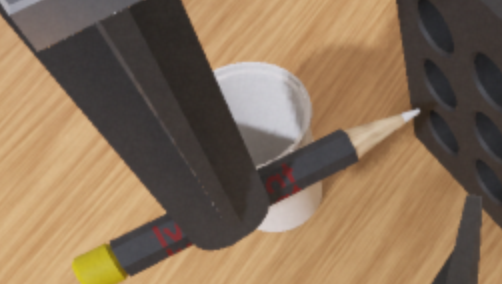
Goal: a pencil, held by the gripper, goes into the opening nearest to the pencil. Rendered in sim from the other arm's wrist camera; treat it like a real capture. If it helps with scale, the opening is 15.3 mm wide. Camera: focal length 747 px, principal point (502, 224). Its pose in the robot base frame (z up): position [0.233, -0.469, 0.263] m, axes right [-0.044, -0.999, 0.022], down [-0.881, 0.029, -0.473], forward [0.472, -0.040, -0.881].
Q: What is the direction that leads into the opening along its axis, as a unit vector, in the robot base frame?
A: [0.60, -0.80, 0.00]
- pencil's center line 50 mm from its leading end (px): (249, 194)

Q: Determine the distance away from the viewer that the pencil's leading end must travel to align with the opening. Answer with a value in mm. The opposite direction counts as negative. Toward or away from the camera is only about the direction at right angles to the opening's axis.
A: +2.1
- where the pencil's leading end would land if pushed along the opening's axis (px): (446, 93)
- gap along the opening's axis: 9.3 mm
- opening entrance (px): (438, 85)

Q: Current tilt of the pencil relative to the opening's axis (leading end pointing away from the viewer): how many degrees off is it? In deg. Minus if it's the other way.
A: -1

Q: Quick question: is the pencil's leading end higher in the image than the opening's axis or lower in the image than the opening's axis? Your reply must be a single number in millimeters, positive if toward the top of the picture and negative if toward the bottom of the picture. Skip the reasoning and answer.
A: -3.1
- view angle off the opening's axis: 70°
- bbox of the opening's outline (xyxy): [421, 60, 454, 109]
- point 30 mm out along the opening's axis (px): (348, 141)
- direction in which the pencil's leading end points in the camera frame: [0.82, -0.47, 0.32]
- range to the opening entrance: 21.3 cm

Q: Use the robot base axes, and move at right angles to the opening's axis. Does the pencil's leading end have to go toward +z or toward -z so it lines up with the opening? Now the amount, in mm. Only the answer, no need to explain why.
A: -z, 0.1 mm

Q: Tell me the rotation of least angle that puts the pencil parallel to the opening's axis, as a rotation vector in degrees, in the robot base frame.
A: [-2, -1, 5]
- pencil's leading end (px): (419, 110)
